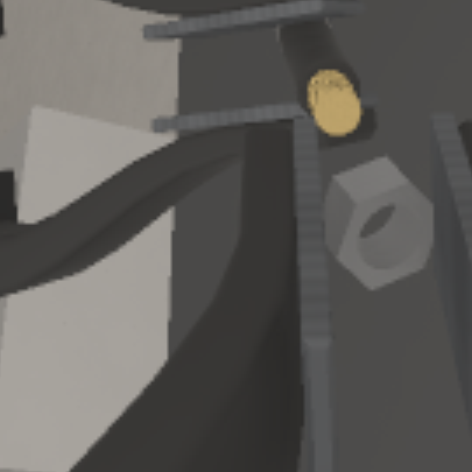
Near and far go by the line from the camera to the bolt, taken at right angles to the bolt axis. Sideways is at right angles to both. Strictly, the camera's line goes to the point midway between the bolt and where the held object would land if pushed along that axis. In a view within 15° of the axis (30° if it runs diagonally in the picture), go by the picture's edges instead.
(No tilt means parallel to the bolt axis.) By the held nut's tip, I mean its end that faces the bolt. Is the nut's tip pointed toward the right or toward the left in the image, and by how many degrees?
Toward the left, 13°
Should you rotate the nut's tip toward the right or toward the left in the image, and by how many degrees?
Toward the right, 13°
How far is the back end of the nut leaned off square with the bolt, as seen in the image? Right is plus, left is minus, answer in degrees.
13°
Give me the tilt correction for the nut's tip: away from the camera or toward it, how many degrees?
Away from the camera, 20°
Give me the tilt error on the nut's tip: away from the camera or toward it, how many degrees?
Toward the camera, 20°
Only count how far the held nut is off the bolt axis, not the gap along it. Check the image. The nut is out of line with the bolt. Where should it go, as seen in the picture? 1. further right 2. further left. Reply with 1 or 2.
1
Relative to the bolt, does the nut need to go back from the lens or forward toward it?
Forward toward the lens, 1 mm.
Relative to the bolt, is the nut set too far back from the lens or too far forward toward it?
Too far back from the lens, 1 mm.
